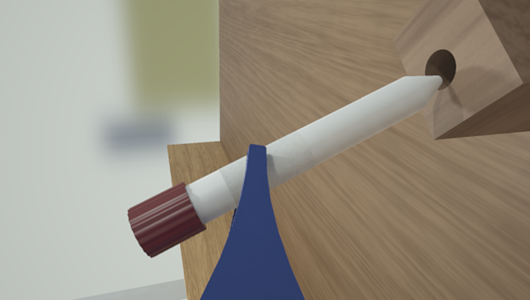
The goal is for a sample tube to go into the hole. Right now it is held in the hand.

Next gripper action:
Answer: Swing the sample tube's back end 22° toward the top of the picture, pivoting on its tip. Move the sample tube 3.0 mm toward the top of the picture and 2.3 mm to the far side. Then push it straight in.
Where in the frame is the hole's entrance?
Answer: x=439, y=69
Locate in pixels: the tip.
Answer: x=438, y=80
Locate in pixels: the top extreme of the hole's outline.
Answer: x=441, y=49
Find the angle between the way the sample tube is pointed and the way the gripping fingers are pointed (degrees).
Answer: 60°
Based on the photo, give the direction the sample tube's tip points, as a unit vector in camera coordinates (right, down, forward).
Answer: [0.88, -0.44, 0.17]
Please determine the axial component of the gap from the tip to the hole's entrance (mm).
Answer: 2.2 mm
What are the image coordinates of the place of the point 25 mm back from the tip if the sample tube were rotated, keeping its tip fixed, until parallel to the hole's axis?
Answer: x=367, y=82
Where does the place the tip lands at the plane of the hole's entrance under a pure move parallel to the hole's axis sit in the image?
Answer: x=444, y=79
